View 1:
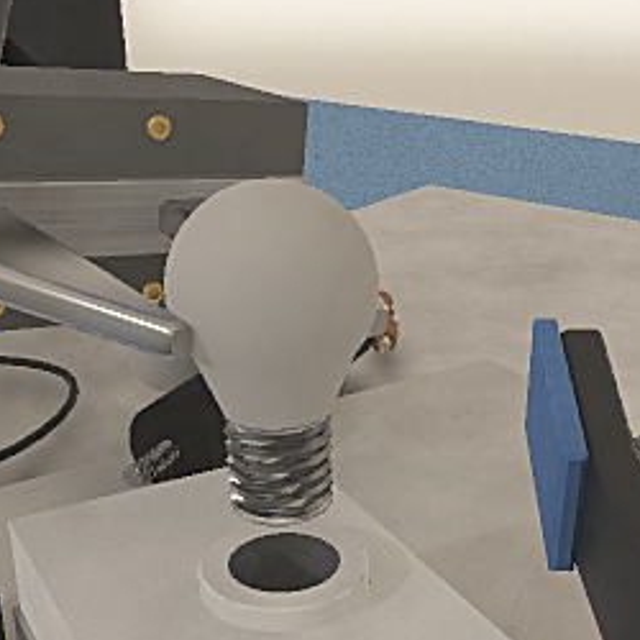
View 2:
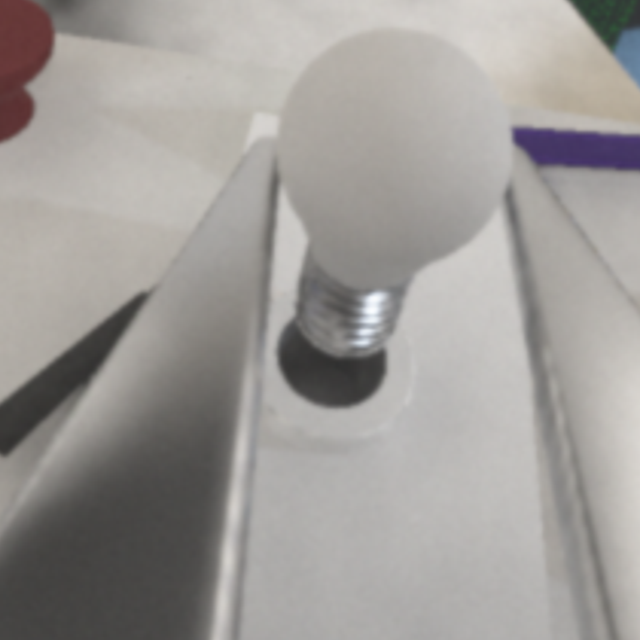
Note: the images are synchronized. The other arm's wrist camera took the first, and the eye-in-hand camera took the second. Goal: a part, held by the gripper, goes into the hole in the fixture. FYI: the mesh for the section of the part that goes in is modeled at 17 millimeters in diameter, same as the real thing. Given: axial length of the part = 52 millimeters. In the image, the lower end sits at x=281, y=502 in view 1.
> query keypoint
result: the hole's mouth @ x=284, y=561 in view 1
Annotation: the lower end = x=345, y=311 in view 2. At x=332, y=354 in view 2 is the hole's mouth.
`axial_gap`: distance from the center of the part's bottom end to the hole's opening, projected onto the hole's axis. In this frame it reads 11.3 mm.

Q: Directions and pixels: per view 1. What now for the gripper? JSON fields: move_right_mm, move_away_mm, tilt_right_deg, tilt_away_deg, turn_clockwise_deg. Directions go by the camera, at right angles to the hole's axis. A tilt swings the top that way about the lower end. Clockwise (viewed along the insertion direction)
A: {"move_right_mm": 0.1, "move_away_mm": 0.2, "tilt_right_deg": 0, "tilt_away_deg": 0, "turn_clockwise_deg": 0}
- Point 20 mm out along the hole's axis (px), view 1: x=280, y=453
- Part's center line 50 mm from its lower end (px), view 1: x=268, y=198
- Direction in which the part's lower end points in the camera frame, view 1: [0.00, 0.92, 0.40]
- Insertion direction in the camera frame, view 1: [0.00, 0.92, 0.40]
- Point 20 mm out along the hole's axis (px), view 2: x=354, y=276
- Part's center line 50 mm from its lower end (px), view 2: x=415, y=70
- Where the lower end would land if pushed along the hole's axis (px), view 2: x=333, y=353
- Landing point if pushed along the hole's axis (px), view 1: x=283, y=562
